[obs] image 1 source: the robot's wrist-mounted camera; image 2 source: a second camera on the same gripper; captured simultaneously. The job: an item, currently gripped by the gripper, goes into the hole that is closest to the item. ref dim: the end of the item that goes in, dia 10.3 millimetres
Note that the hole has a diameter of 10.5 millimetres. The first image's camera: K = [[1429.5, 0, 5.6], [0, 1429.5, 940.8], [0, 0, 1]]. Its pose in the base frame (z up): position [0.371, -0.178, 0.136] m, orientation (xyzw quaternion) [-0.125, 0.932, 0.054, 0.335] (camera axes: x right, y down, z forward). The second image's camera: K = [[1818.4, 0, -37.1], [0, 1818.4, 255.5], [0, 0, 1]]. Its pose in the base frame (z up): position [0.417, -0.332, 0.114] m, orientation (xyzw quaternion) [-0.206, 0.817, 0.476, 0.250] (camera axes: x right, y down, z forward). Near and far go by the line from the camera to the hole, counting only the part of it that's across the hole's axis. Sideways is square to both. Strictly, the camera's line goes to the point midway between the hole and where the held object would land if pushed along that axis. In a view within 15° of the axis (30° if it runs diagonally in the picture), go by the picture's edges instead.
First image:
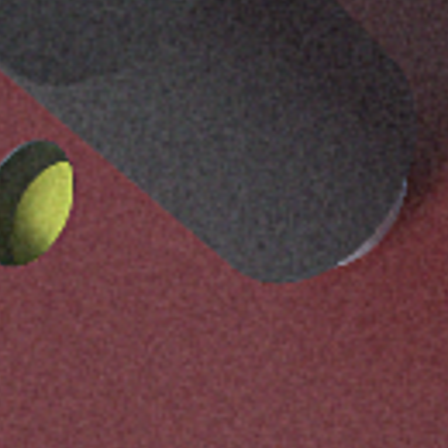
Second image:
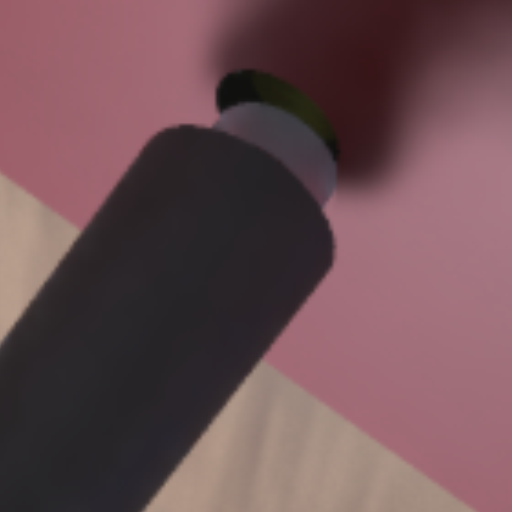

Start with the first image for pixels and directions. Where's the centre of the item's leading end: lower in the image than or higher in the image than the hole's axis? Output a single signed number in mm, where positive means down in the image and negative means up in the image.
0.5
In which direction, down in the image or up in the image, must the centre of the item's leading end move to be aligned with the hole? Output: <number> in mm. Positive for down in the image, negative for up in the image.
-0.5
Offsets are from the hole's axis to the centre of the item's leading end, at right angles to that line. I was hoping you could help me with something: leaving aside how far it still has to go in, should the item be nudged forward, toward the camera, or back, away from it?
back
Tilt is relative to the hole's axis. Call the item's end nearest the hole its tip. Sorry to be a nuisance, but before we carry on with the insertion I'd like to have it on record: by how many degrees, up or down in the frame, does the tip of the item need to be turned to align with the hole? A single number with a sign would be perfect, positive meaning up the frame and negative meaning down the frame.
+2°
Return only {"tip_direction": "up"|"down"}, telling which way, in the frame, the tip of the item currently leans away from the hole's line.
{"tip_direction": "down"}
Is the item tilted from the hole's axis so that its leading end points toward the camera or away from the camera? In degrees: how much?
Away, 1 degree
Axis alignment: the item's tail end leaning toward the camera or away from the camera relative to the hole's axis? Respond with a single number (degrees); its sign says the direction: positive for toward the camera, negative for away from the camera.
1
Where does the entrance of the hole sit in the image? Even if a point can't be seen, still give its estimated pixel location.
(338, 184)
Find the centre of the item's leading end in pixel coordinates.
(343, 198)
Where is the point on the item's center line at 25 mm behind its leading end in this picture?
(170, 37)
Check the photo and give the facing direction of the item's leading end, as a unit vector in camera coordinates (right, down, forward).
[0.61, -0.02, 0.79]
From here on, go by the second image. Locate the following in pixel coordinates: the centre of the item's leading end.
(278, 151)
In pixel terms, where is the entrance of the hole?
(276, 125)
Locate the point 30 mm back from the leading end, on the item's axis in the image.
(59, 444)
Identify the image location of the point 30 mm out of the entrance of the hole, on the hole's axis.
(42, 408)
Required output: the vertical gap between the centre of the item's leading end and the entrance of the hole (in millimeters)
0.9 mm
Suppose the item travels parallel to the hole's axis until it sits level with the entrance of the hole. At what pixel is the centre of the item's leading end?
(284, 144)
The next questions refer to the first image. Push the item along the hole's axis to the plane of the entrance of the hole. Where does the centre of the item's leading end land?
(348, 203)
